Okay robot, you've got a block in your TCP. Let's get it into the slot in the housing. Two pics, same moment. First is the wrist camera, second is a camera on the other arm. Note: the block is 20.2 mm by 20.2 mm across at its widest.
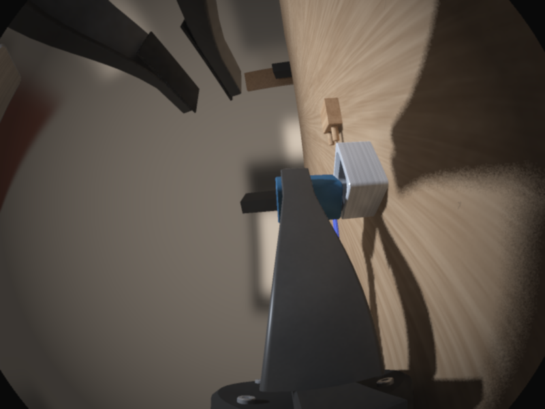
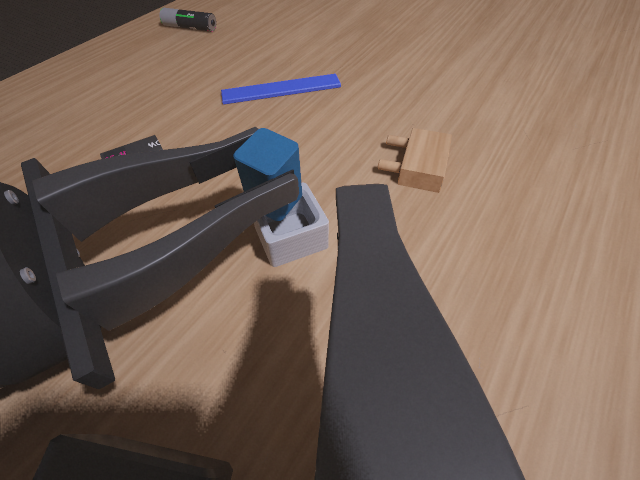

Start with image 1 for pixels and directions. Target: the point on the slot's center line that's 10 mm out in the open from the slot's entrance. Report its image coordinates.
[320, 183]
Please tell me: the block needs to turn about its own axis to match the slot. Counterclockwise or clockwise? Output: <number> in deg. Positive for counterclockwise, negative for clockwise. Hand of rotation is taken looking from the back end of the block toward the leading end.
-34
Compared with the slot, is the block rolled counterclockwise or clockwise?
Counterclockwise
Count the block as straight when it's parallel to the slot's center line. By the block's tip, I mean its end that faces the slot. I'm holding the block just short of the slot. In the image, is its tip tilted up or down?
Down
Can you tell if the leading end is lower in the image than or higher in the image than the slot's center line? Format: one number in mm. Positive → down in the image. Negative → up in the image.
7
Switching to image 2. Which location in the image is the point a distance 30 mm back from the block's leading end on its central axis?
[266, 153]
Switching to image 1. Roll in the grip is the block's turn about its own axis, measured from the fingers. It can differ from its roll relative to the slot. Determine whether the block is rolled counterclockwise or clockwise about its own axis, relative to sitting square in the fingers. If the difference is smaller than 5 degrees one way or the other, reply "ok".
Counterclockwise
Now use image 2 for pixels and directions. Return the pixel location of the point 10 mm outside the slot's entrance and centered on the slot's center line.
[285, 194]
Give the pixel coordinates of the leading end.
[275, 199]
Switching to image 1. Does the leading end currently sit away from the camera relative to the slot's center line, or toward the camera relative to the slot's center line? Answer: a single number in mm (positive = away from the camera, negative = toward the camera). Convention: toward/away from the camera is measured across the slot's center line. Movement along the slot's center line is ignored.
4
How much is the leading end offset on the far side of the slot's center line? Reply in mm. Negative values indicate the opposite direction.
4
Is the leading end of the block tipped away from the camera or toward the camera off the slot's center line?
Away
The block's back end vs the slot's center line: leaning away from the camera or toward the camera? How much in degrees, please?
Toward, 7 degrees
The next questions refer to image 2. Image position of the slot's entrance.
[287, 210]
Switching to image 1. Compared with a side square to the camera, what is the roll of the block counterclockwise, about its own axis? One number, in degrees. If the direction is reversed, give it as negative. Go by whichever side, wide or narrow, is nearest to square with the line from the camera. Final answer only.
-21
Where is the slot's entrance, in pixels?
[339, 181]
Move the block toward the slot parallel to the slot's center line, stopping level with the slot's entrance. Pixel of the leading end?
[339, 195]
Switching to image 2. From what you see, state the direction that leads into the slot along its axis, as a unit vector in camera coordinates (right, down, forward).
[0.03, 0.62, 0.78]
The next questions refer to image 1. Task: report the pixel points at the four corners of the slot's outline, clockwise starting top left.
[337, 152], [346, 185], [341, 210], [334, 179]
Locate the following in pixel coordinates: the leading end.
[336, 195]
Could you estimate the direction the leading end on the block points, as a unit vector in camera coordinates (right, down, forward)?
[1.00, -0.06, -0.05]
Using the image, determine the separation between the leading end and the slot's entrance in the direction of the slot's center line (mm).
2 mm
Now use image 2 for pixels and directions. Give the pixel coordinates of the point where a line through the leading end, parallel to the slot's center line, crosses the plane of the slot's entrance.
[275, 201]
